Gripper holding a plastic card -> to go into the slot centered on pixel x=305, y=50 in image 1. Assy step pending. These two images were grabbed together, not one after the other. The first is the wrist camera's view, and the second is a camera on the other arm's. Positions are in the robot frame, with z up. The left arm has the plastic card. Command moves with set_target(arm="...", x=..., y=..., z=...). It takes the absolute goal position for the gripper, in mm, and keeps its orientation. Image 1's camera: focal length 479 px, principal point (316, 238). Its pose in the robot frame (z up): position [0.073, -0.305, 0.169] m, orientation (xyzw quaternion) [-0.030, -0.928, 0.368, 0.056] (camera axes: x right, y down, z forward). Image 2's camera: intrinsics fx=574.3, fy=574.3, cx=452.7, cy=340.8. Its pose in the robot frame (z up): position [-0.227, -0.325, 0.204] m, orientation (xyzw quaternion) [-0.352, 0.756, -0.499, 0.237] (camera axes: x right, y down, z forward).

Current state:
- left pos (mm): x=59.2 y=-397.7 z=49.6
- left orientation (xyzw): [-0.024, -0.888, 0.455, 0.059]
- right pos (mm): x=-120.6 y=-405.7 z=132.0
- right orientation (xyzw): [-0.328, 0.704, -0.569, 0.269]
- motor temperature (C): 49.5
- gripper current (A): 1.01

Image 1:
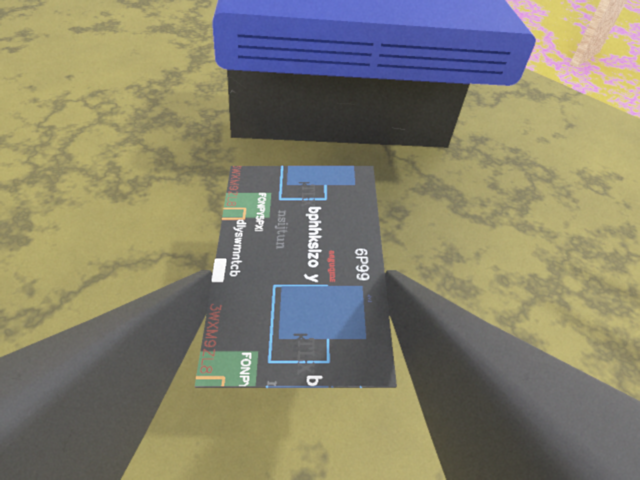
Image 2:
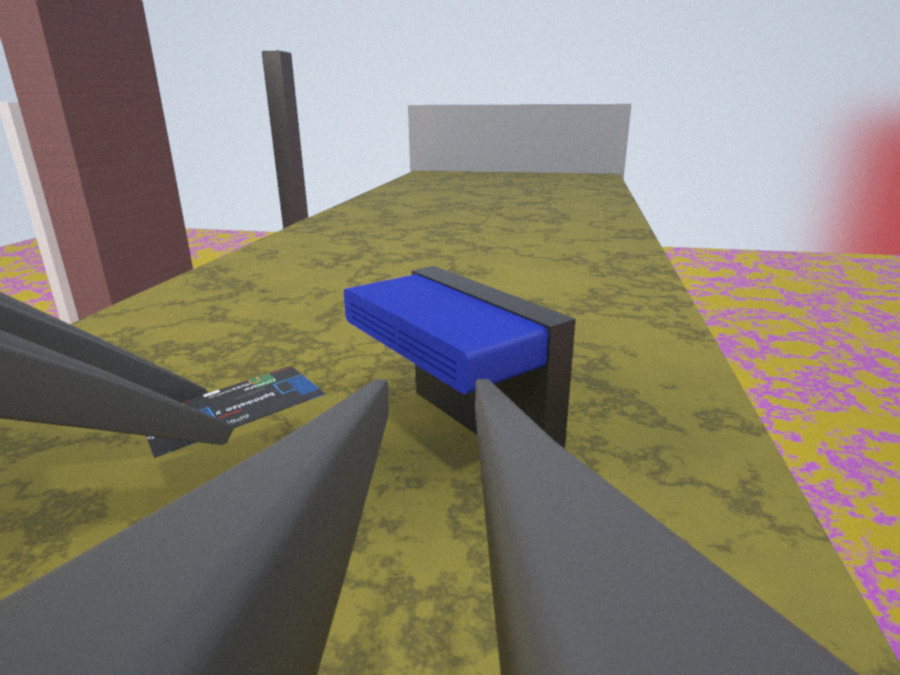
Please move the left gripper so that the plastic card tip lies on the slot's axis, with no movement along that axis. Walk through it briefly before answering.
Now at x=59.2 y=-397.7 z=49.6
Move by x=-0.7 y=0.0 z=24.7
x: 59.2 - 0.7 = 58.5
y: -397.7 + 0.0 = -397.7
z: 49.6 + 24.7 = 74.3
=> set_target(arm="left", x=58.5, y=-397.7, z=74.3)
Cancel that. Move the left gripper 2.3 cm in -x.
set_target(arm="left", x=36.2, y=-397.7, z=49.6)
